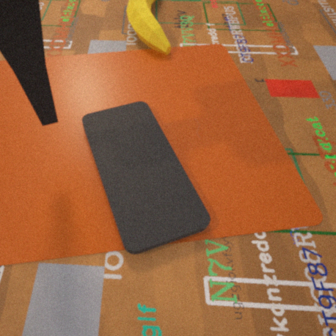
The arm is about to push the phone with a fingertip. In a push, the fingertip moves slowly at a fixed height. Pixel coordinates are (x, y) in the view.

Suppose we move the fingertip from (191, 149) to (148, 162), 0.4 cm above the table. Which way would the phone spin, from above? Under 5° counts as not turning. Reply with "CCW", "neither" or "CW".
neither
